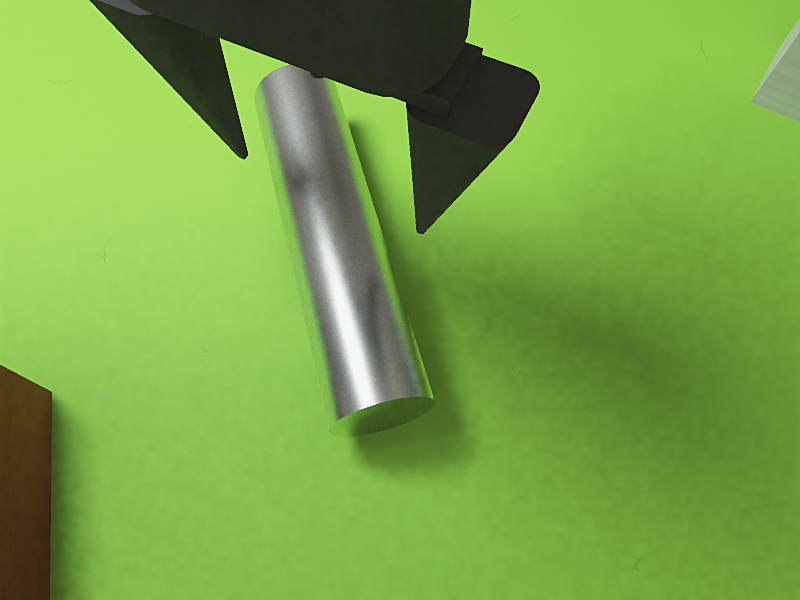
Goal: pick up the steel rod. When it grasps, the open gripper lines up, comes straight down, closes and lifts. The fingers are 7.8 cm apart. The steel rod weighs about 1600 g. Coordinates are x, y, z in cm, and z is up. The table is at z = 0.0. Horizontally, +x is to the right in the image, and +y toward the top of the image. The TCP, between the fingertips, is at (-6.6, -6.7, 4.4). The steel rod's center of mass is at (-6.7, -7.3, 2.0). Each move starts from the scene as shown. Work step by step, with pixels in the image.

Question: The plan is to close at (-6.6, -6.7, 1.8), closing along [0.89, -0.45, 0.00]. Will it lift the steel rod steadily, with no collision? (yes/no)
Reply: Open fingertips: (261, 194) and (417, 262)
Their height above the table: 1.8 cm
Way in: clear.
The fingers overlap it by 2.2 cm from their tips.
They meet a corner or a slope.
That's too steep for friction to hold.
Answer: no

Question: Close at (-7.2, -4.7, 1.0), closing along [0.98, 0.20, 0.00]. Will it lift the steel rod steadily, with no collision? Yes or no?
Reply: Open fingertips: (244, 213) and (410, 184)
Their height above the table: 1.0 cm
Way in: clear.
The fingers overlap it by 3.0 cm from their tips.
Width at the pads: 4.0 cm
Once gripped, the pads press on it head-on.
Weight: about 1600 g
Center of mass: (333, 235), 2.7 cm horizontally from the middle of where it's gripped
That's more twist than the pads can resist.
Answer: No
